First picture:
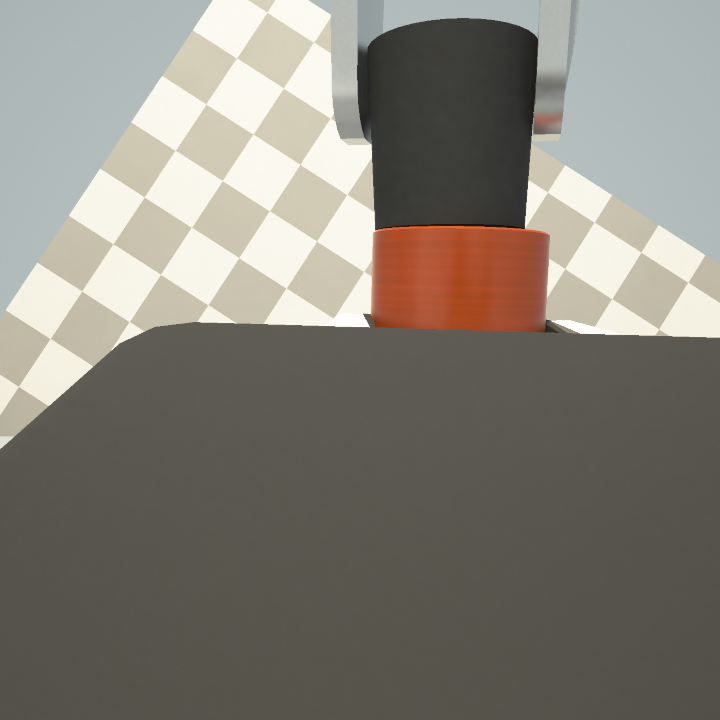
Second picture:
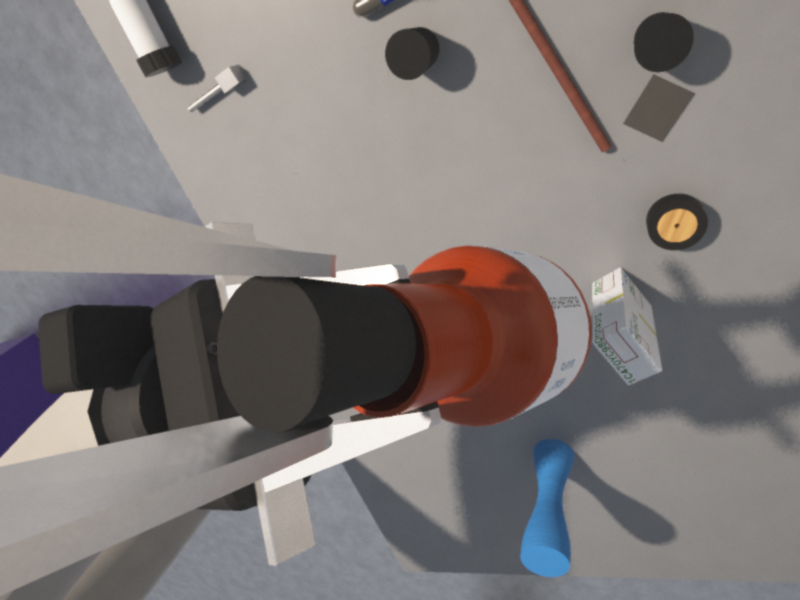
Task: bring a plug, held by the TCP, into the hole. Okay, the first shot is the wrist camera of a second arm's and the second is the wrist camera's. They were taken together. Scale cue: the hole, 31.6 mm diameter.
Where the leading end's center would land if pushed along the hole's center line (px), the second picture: [369, 342]
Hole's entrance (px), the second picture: [372, 350]

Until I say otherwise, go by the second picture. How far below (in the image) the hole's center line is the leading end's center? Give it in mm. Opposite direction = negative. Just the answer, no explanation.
-2

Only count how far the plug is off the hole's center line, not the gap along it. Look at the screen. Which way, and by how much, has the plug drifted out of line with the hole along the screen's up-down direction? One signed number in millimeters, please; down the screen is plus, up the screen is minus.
-2 mm
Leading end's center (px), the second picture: [368, 342]

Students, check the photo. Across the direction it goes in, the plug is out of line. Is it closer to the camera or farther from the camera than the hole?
Farther
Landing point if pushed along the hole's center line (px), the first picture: [448, 232]
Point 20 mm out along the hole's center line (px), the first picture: [464, 130]
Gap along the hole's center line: 0 mm
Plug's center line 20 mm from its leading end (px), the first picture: [450, 126]
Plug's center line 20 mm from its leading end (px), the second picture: [314, 347]
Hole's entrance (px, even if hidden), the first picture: [460, 233]

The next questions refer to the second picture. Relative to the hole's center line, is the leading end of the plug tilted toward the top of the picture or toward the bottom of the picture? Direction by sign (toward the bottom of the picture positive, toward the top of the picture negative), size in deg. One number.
+1
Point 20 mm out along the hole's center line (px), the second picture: [319, 359]
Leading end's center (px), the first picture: [448, 230]

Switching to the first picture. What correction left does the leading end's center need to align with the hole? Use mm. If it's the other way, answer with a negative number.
-2
